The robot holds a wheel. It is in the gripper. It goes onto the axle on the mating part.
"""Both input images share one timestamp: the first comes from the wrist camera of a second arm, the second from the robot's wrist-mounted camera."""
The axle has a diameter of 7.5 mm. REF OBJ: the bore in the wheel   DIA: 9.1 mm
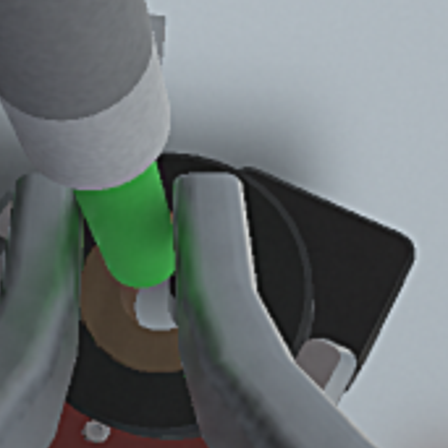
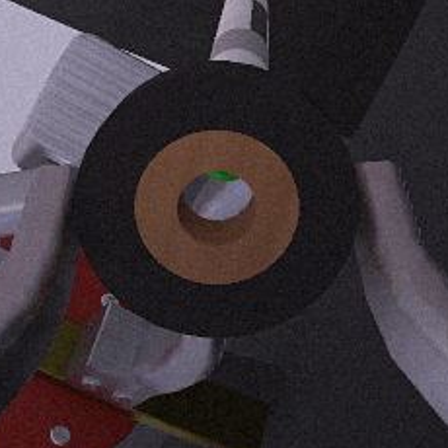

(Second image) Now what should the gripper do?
Tilt the wheel's tail end 8° to the far side, pivoting on its leading end. Move the wheel 1 mm right. Then push it straight on.

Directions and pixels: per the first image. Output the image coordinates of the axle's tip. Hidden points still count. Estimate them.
x=144, y=258

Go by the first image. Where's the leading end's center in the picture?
x=161, y=290

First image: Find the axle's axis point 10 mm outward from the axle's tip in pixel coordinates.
x=154, y=287

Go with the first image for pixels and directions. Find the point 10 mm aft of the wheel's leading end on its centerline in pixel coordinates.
x=172, y=304

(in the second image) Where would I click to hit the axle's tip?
x=226, y=160

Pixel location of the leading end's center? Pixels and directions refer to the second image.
x=217, y=186

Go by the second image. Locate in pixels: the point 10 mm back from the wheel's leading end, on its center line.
x=216, y=206

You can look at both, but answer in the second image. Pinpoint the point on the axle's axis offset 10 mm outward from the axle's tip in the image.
x=222, y=186

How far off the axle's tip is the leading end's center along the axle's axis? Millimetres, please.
10 mm

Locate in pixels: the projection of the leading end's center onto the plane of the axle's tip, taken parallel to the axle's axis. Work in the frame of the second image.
x=221, y=159

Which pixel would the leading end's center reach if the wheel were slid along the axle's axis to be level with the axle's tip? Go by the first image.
x=150, y=260

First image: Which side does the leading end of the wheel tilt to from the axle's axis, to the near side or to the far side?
Near side

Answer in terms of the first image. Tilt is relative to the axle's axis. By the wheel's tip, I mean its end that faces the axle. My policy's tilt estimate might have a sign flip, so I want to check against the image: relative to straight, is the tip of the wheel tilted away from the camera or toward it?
The tip is tilted toward the camera.
